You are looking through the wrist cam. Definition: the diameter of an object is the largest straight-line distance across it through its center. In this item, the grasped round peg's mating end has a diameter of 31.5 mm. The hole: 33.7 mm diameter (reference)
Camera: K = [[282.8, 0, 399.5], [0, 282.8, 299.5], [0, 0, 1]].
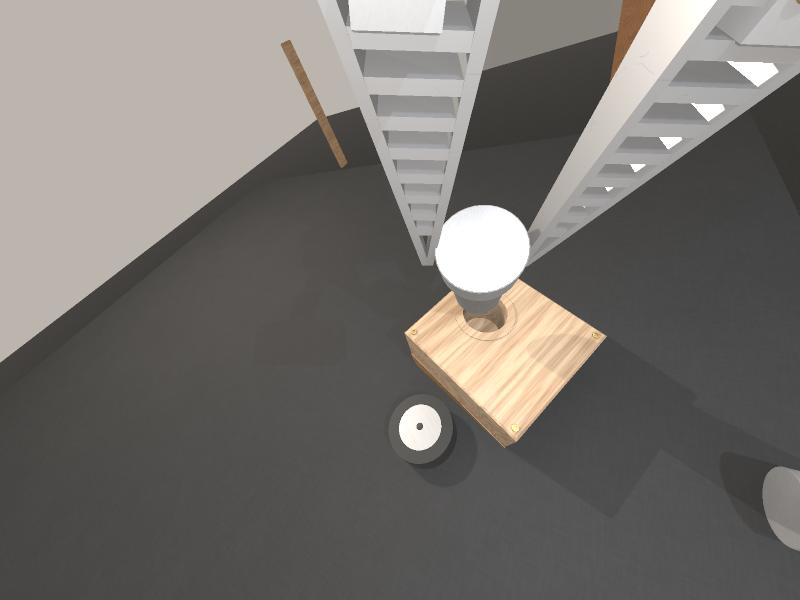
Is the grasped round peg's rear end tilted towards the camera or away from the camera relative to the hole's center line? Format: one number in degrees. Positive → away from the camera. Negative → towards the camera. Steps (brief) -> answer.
If it were straight, the grasped round peg would be seen about 32° from end-on
It's seen about 11° from end-on
Its rear end leans 32 - 11 = 21° towards the camera, so its tip points away from the camera
Answer: -21
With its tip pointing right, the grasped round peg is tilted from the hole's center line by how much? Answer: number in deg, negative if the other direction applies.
0
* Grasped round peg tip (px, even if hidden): (477, 291)
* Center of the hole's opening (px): (484, 312)
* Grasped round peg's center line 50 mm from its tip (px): (478, 274)
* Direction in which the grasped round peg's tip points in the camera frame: [0.25, 0.16, 0.95]
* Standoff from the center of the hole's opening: 27.6 mm
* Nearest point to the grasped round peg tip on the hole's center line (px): (488, 294)
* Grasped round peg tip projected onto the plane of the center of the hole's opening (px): (475, 310)
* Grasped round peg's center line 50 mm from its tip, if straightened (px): (484, 244)
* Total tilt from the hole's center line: 21°
